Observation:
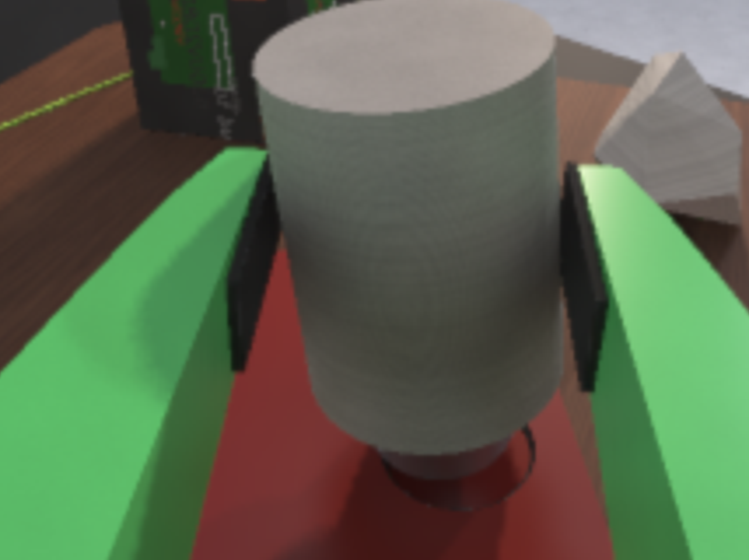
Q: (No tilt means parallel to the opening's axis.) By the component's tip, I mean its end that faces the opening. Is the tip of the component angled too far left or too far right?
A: Too far right

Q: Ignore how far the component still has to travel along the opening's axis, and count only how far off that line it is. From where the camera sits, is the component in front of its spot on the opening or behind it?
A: behind

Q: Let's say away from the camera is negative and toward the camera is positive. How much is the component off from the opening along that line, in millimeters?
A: -2.0 mm

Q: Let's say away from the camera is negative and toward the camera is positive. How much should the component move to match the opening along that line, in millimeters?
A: +2.0 mm

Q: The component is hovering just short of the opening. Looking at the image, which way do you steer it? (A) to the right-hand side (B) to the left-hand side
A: A

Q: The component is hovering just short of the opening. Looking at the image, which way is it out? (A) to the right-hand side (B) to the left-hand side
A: B
